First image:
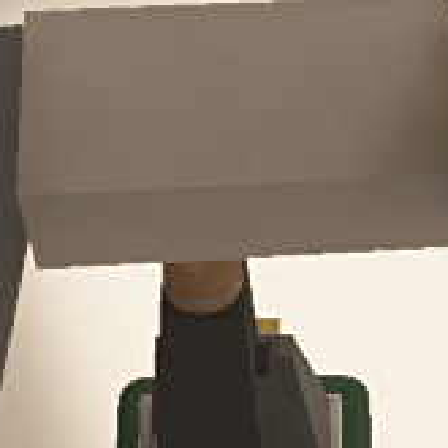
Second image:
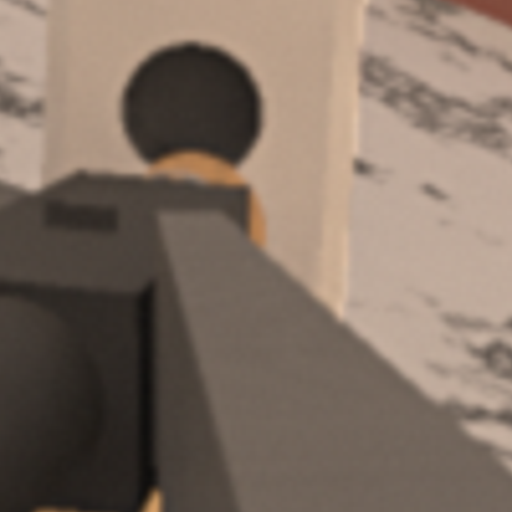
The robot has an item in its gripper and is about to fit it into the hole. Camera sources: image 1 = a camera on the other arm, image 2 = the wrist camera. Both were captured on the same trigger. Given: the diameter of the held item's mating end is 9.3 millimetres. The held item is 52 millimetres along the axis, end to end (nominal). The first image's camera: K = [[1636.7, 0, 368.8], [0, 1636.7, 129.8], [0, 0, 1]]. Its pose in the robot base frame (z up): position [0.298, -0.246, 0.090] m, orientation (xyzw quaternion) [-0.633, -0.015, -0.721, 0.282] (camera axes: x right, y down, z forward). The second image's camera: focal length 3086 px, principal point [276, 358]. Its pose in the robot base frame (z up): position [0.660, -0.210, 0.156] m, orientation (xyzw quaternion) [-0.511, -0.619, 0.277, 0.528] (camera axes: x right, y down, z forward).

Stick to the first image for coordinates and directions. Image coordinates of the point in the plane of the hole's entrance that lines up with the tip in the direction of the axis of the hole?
[192, 166]

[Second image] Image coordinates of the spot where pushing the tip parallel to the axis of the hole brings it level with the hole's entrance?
[218, 149]

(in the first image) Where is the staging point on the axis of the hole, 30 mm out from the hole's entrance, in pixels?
[227, 310]

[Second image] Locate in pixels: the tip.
[198, 222]

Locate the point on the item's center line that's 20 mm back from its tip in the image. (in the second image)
[91, 320]

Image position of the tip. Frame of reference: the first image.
[200, 243]

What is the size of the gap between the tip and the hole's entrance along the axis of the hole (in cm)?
1.67

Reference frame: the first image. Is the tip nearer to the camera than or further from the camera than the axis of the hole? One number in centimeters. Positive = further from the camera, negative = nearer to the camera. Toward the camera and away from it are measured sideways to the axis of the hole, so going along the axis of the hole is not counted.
0.21

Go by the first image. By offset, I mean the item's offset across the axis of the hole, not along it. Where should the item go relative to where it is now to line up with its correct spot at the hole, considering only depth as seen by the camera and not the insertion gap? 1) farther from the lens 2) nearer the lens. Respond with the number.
2

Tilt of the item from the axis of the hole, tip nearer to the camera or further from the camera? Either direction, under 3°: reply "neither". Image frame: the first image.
Further

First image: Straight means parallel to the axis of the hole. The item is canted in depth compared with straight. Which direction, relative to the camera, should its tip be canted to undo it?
Toward the camera

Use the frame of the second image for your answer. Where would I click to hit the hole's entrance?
[192, 112]

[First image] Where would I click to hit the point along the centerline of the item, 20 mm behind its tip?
[208, 354]

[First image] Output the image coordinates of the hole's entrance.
[216, 180]

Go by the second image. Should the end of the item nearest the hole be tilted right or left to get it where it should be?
left

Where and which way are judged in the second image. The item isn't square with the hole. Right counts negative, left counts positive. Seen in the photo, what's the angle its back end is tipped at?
13°
